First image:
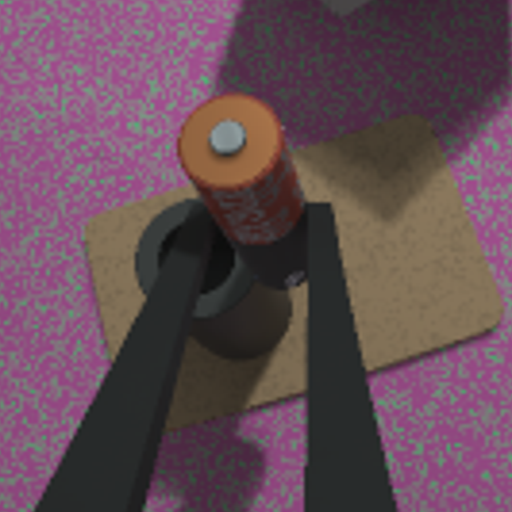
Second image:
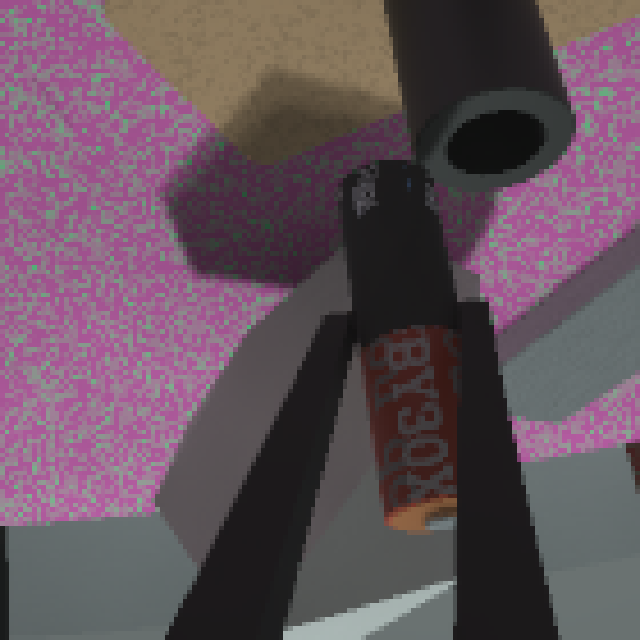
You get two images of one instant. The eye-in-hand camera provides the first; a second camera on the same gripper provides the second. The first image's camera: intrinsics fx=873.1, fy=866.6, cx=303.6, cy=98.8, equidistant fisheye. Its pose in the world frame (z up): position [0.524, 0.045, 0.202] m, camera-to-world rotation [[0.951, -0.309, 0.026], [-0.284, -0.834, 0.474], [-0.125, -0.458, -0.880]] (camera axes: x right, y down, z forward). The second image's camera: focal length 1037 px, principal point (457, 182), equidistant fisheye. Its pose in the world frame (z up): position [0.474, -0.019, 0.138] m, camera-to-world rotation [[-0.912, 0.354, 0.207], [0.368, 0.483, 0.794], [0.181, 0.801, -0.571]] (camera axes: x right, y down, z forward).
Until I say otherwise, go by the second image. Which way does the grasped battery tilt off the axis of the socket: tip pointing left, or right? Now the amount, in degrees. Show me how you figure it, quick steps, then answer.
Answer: Tip at (385, 187)
50 mm back along its center line: (442, 515)
If it were straight, that would be at (445, 514)
The difference has a component of 2.5 px left
At about 8.13 px/mm, that's 2.5 / 8.13 = 0.3 mm
Its back end leans asin(0.3 / 50) = 0° that way
Answer: 0°
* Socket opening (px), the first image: (196, 257)
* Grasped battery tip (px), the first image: (282, 253)
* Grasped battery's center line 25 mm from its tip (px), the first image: (260, 206)
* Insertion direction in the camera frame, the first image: [0.12, 0.46, 0.88]
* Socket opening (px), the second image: (496, 143)
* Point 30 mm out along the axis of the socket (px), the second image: (541, 318)
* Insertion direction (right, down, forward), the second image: [-0.18, -0.80, 0.57]
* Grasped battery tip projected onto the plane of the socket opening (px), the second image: (380, 162)
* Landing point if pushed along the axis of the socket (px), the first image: (286, 260)
